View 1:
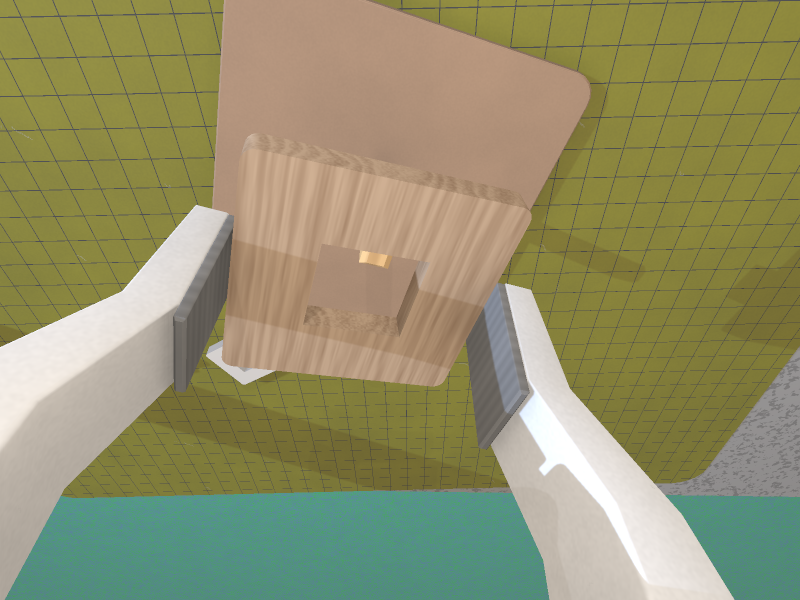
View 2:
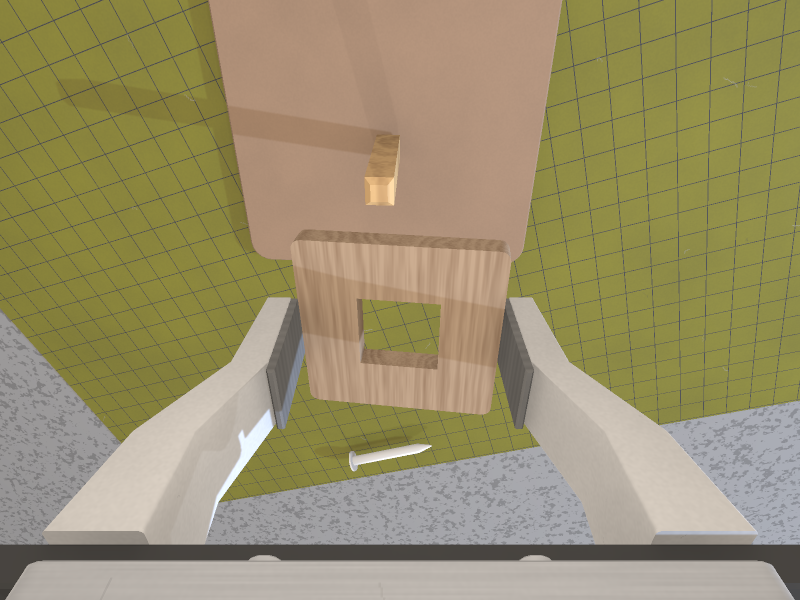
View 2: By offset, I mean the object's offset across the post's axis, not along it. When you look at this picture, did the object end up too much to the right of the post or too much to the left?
right
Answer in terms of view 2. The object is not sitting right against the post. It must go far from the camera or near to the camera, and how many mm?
Near to the camera, by 20 mm.
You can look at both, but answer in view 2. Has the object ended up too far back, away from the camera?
Yes
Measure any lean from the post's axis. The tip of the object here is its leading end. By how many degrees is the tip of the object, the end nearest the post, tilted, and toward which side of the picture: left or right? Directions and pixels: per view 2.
5.2° to the right
